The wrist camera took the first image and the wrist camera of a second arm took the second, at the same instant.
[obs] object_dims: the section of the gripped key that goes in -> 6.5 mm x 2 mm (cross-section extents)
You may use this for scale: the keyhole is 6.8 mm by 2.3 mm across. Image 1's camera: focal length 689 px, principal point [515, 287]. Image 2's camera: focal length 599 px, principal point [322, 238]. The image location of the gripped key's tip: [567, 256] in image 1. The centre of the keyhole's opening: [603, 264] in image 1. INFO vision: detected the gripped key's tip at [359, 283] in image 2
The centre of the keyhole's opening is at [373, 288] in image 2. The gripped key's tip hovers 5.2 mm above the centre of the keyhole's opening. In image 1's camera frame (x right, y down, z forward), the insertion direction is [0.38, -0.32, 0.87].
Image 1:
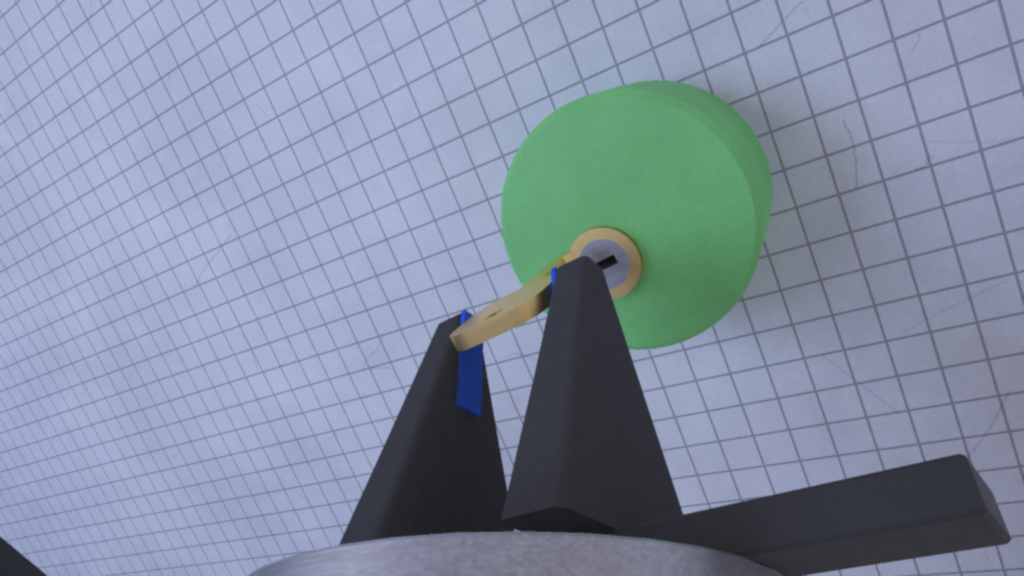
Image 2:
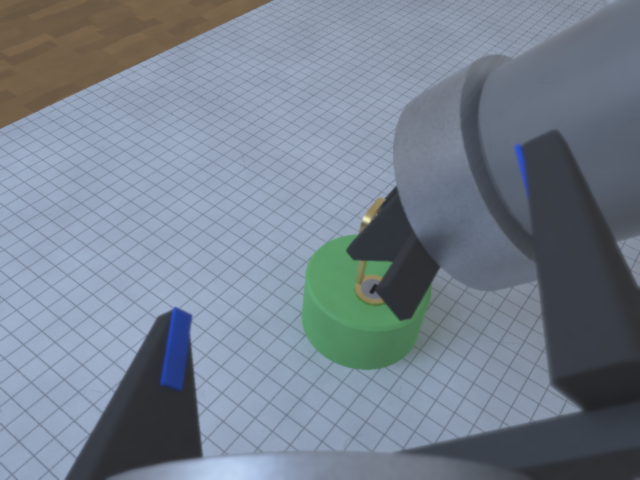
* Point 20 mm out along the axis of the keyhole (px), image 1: [578, 291]
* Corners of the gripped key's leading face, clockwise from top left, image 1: [562, 254], [569, 250], [573, 258], [566, 261]
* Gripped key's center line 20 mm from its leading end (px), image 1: [540, 282]
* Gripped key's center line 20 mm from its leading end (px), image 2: [365, 253]
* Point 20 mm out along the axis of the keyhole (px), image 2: [380, 261]
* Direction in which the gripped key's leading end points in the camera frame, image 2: [-0.10, 0.72, 0.68]
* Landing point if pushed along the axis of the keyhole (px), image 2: [357, 290]
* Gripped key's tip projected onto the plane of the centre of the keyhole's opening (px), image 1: [574, 250]
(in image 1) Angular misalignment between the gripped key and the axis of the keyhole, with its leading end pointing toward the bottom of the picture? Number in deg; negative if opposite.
1
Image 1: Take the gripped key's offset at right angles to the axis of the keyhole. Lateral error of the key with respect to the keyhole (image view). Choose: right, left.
Left
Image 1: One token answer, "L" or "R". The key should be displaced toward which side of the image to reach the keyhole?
R
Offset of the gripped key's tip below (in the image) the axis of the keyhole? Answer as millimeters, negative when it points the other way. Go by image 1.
-2.6
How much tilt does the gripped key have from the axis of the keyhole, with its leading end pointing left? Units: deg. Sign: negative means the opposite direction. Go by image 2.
1
